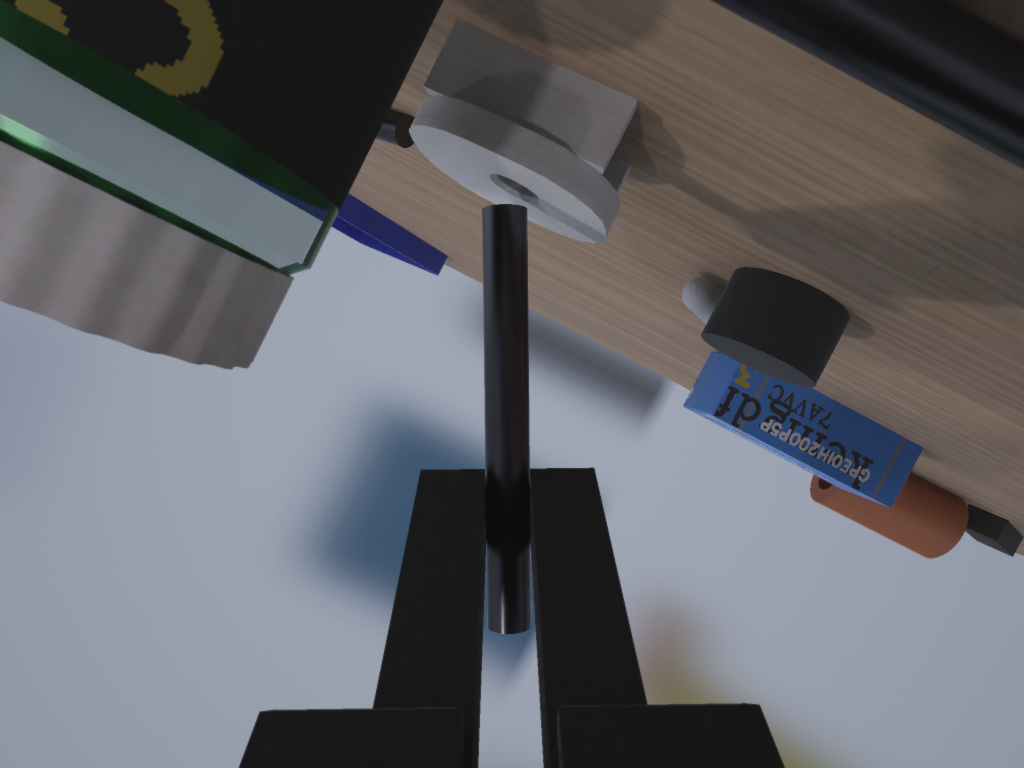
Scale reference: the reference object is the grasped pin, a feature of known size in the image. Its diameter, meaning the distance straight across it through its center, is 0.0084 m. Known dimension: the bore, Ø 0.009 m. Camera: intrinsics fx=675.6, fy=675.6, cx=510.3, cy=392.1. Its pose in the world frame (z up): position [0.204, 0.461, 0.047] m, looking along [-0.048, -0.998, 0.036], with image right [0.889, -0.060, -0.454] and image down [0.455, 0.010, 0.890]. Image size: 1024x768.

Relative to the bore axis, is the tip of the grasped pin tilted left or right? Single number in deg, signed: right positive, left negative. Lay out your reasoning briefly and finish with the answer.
Tip at (504, 209)
50 mm back along its center line: (507, 479)
If it were straight, that would be at (383, 450)
The difference has a component of 122.9 px right
At about 5.33 px/mm, that's 122.9 / 5.33 = 23.1 mm
Its tail end leans asin(23.1 / 50) = 28° that way, so its tip points left
Final answer: -28
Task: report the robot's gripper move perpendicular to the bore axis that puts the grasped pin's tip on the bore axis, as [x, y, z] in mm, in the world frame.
[0.2, 0.1, 0.0]
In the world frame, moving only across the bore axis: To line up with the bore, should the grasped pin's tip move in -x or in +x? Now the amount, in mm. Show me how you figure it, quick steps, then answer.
Move right ≈ 0.1 mm, along [0.98, -0.18, 0.00]
Move away from the camera ≈ -0.1 mm, along [-0.18, -0.98, 0.00]
x: 0.1 × 0.98 + -0.1 × -0.18 = 0.1 mm
Final answer: +x, 0.1 mm
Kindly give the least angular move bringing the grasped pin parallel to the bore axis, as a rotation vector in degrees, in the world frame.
[-2, -28, 0]
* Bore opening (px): (515, 189)
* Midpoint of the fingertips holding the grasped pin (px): (507, 493)
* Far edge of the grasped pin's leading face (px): (502, 214)
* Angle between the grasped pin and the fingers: 66 deg
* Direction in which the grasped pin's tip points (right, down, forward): [-0.01, -1.00, -0.04]
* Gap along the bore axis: 4.1 mm
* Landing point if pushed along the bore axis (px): (514, 189)
